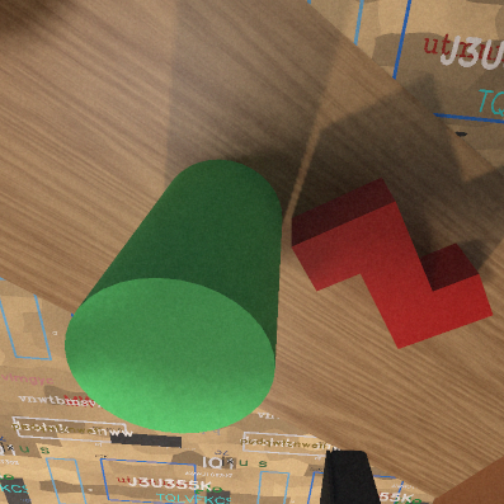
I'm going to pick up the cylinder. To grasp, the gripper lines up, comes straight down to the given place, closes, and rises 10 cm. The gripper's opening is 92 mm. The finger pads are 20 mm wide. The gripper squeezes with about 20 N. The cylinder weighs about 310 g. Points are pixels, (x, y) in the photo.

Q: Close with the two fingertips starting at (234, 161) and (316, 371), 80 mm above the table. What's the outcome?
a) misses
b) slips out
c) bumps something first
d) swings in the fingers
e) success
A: b
